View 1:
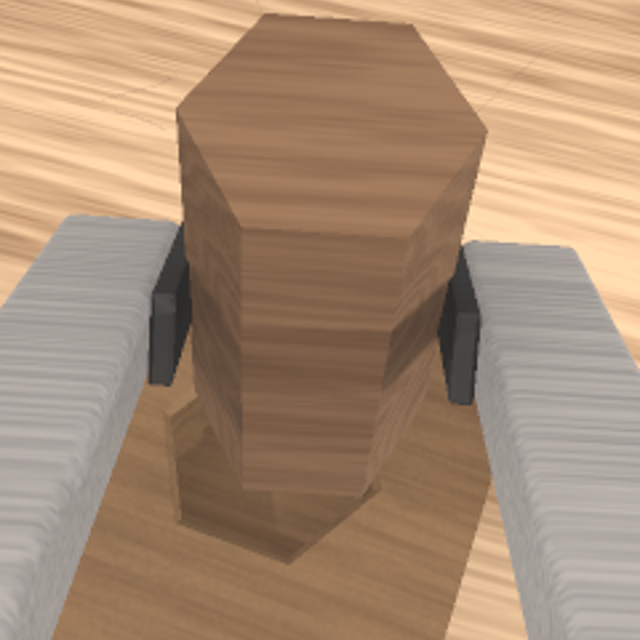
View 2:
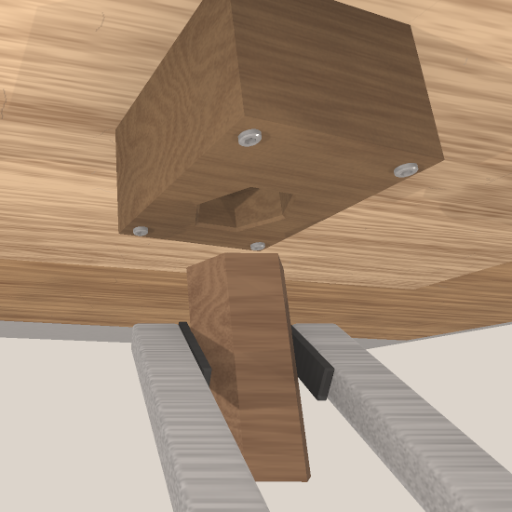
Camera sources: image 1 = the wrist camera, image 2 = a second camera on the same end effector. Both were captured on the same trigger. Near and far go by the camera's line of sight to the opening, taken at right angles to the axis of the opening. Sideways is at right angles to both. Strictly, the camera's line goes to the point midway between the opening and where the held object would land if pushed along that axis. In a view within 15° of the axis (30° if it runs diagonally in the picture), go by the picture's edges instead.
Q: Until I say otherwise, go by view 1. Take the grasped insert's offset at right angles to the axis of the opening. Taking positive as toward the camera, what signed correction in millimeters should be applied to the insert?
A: -1 mm
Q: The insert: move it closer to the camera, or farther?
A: Farther
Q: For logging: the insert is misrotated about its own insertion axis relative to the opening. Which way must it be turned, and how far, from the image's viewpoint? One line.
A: clockwise 17 degrees
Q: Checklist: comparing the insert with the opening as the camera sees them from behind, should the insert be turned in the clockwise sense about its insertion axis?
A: Yes
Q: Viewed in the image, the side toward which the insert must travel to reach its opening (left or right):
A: Left
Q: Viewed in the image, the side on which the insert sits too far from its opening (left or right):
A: Right
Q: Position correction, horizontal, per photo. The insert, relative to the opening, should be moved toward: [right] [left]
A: Left
